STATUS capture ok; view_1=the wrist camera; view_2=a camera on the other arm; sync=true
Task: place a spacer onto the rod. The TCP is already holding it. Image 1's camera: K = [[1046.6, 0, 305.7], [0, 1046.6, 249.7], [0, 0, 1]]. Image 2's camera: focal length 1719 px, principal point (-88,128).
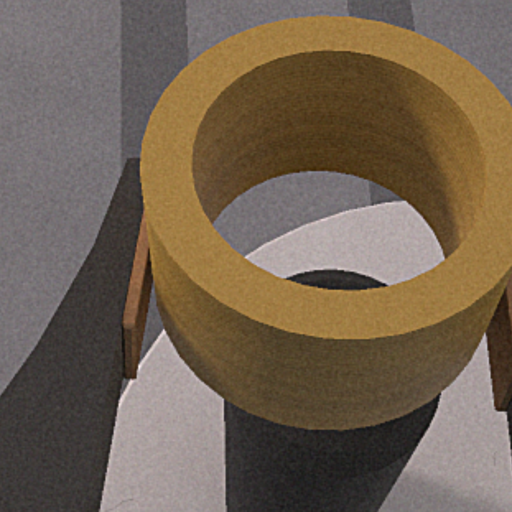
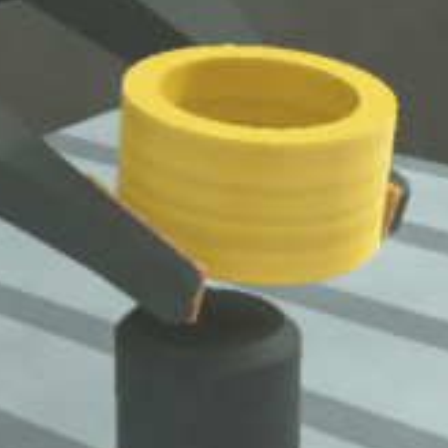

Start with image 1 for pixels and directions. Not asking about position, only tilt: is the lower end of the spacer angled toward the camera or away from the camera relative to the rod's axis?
Toward

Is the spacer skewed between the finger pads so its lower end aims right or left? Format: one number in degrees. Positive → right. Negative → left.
2

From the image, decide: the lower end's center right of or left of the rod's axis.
Left

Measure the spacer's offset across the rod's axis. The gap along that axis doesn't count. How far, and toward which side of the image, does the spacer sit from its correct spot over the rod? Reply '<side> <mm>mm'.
left 2.9mm

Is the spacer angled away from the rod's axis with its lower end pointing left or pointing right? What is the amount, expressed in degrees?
Right, 1°

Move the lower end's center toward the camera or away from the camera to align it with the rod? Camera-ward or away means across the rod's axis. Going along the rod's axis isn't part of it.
Toward

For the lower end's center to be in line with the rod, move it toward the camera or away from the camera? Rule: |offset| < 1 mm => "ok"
Toward
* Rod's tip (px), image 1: (335,362)
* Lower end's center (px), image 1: (323,273)
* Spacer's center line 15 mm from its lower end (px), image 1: (338,174)
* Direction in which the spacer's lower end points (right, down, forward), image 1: [-0.06, 0.52, 0.85]
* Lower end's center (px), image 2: (245,225)
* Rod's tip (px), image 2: (206,317)
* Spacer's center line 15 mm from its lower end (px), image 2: (256,104)
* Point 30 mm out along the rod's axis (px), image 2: (205,74)
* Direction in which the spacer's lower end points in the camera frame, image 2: [-0.01, 0.92, 0.38]
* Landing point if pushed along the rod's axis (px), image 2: (244,322)
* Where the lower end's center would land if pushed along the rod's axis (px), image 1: (314,323)
